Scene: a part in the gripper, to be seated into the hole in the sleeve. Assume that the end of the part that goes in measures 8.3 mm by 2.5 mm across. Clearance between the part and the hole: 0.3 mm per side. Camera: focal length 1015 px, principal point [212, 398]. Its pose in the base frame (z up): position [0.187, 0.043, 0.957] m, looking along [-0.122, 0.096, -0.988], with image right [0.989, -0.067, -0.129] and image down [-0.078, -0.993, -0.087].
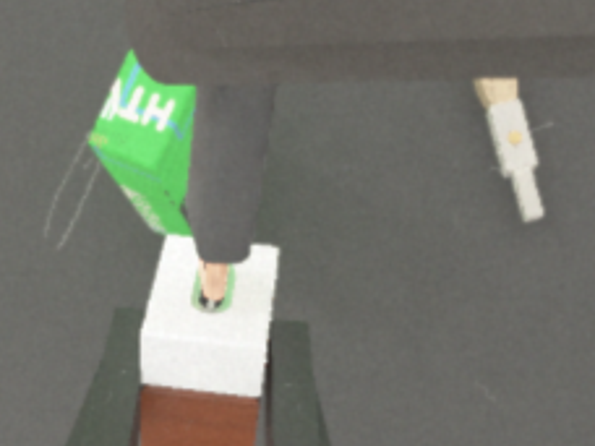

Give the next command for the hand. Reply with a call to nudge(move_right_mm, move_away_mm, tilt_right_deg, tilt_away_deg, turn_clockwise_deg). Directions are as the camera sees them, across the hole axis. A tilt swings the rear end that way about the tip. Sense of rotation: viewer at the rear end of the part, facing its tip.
nudge(0.4, 1.3, -3, 0, 15)
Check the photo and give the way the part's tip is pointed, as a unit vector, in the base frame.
[-0.24, -0.64, -0.73]
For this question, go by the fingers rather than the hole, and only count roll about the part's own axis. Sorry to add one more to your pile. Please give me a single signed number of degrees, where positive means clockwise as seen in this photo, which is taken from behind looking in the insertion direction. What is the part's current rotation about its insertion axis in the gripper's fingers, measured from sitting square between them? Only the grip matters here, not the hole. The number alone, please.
31
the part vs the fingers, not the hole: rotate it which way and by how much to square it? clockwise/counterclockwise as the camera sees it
counterclockwise, 31°
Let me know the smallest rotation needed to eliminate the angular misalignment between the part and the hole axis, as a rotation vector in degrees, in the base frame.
[0, -2, 2]
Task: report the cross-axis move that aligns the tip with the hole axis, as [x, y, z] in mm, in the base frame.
[0.4, 1.0, -0.9]
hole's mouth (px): [213, 286]
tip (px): [210, 279]
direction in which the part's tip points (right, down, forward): [-0.10, 0.72, 0.69]
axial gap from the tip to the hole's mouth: 0.0021 m
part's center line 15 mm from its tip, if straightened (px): [217, 170]
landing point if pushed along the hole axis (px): [209, 293]
